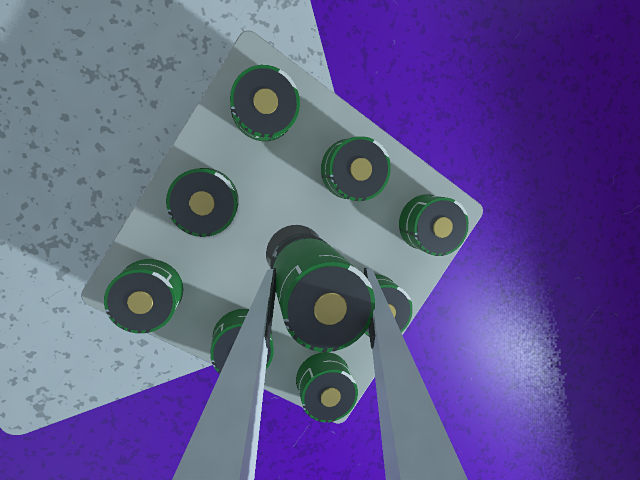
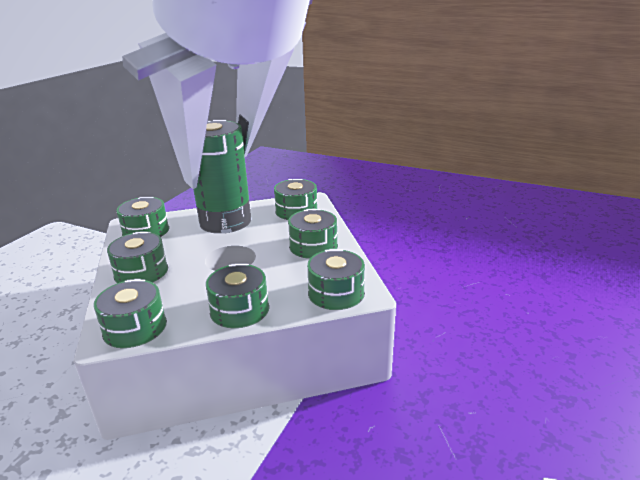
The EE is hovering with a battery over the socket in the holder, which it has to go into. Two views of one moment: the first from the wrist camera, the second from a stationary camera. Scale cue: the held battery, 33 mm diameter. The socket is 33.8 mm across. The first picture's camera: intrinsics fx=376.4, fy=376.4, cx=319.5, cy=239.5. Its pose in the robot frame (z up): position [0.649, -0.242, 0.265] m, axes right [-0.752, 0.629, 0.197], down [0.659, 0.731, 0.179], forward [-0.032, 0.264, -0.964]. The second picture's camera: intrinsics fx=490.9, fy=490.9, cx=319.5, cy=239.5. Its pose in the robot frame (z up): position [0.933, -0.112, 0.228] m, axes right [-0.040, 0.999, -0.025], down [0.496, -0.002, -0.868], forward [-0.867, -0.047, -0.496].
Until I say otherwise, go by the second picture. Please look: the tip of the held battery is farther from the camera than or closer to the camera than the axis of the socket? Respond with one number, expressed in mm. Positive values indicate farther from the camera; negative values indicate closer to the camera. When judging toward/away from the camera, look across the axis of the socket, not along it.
0.1

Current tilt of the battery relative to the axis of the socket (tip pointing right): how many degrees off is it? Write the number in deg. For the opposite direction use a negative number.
0.2

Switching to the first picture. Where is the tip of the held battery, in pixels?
x=303, y=265

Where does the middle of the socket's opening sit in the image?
x=295, y=253

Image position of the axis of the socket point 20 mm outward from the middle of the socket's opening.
x=300, y=262

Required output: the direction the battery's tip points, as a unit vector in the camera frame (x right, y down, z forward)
[-0.20, -0.18, 0.96]

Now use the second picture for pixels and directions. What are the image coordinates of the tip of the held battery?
x=225, y=221

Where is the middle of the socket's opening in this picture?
x=230, y=258

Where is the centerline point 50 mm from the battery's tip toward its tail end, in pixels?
x=215, y=146

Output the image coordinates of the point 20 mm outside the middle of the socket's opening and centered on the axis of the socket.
x=226, y=232

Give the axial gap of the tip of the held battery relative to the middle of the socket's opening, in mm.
27.6 mm

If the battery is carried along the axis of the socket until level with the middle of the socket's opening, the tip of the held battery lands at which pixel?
x=230, y=258

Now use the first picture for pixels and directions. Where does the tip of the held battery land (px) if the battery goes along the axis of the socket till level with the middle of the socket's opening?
x=295, y=253
